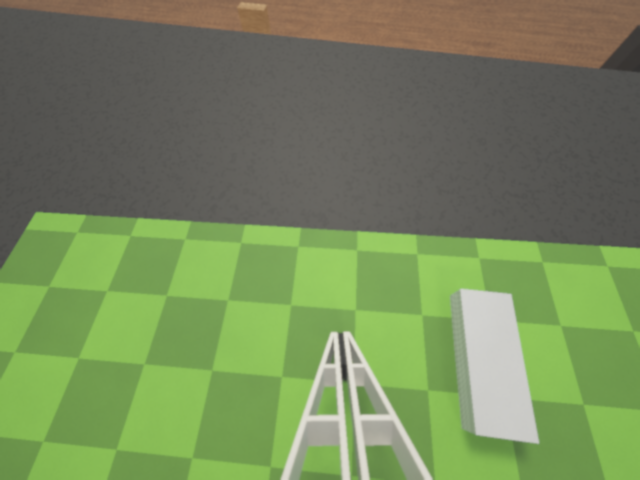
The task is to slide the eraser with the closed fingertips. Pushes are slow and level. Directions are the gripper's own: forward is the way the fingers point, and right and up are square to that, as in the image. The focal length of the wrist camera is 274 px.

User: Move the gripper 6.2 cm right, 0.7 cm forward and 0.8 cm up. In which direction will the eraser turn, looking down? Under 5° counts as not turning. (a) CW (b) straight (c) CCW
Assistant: a

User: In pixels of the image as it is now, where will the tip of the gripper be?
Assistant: (469, 313)

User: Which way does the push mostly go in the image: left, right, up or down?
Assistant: right
